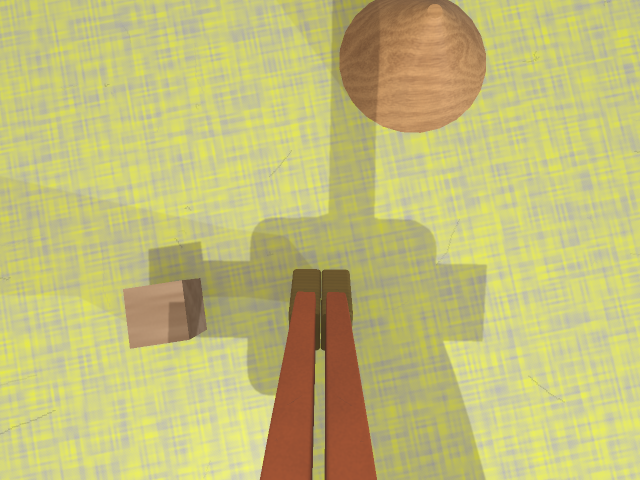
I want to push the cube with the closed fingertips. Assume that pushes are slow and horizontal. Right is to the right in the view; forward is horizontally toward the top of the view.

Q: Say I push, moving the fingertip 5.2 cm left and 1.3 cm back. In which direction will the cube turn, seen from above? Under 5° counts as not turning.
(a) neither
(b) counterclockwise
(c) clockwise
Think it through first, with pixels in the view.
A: The push goes from (321, 287) to (180, 322).
In the view, it goes mostly left.
The center of mass is at (167, 310). Projected to the push's height, it's at (171, 309).
The push's line passes below the center of mass.
Pushing left, below the center of mass, turns it clockwise.
Answer: c
